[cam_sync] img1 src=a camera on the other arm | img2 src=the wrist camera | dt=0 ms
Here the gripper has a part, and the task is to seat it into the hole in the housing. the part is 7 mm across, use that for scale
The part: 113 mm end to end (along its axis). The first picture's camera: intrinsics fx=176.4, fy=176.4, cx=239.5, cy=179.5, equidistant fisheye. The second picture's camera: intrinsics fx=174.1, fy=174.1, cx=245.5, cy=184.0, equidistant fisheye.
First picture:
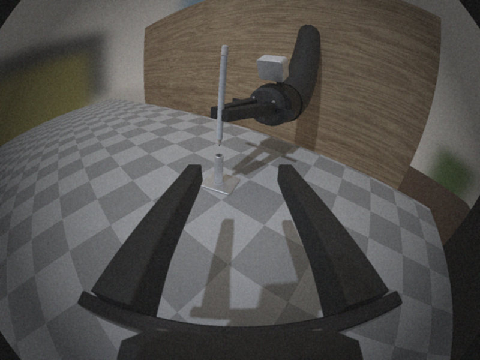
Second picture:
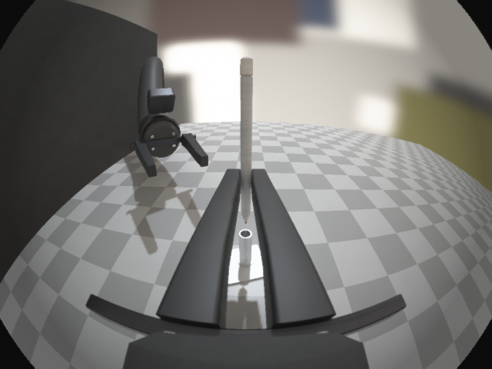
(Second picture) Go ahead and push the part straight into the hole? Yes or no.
Yes. It's lined up and straight, so push it straight in.
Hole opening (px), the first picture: (219, 155)
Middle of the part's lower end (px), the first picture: (219, 146)
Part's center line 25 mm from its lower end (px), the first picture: (220, 125)
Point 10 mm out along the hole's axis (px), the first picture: (219, 147)
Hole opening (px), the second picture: (245, 233)
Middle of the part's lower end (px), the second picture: (245, 223)
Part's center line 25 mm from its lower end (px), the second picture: (245, 196)
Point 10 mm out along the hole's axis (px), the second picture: (245, 224)
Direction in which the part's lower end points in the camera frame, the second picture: [0.00, 0.87, 0.49]
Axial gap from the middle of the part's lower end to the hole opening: 12 mm
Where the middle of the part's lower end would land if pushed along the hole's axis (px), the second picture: (245, 233)
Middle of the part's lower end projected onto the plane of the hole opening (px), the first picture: (219, 155)
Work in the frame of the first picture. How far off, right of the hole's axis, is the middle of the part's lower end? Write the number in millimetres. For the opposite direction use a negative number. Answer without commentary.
0
